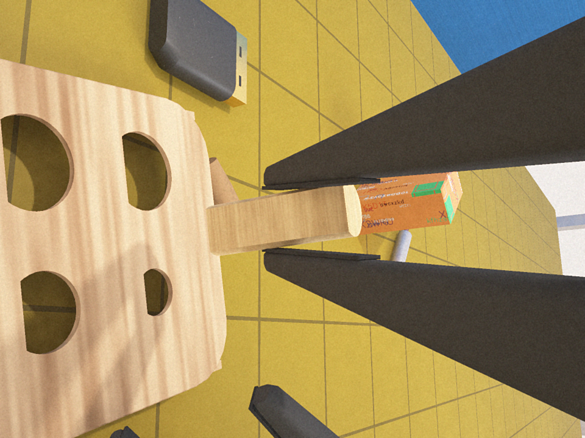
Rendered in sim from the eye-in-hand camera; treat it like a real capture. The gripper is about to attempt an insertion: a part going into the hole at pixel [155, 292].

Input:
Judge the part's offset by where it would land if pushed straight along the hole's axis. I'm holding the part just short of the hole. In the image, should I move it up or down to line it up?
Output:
down
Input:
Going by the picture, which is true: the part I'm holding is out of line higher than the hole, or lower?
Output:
higher
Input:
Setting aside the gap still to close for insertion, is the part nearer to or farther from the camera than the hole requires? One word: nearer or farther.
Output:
nearer
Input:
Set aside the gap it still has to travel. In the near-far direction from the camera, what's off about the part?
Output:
It's too near the camera.
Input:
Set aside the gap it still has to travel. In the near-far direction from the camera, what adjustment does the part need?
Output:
Move it farther from the camera.
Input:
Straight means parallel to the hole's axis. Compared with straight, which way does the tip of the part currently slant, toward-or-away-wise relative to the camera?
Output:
Toward the camera
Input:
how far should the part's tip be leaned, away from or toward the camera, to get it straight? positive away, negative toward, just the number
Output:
+5°
